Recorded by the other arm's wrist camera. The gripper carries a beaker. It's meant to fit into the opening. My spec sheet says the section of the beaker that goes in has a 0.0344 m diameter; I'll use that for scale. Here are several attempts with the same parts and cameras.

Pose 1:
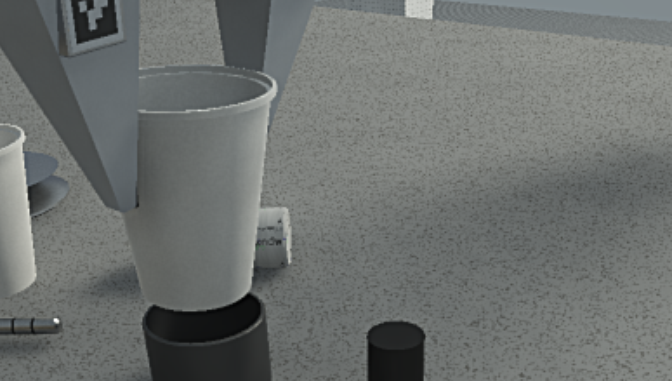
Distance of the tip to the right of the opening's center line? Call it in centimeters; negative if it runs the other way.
-0.09
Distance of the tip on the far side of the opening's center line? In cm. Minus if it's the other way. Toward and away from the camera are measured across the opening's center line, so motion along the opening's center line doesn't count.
0.25
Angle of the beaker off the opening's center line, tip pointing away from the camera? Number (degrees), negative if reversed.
1
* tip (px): [196, 285]

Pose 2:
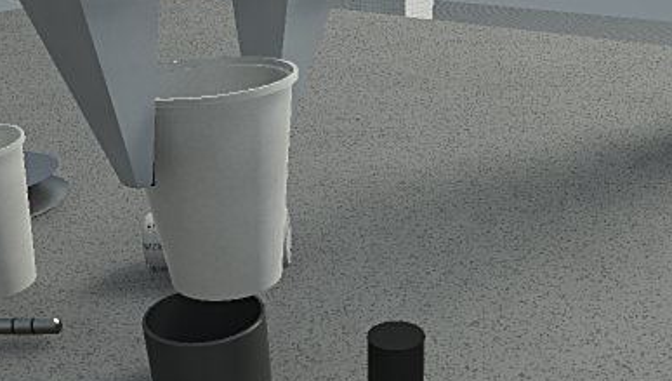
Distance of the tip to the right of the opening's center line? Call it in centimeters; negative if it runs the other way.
0.89
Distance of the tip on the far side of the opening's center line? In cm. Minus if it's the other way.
0.34
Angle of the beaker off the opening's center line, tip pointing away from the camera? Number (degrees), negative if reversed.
-1
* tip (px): [227, 276]
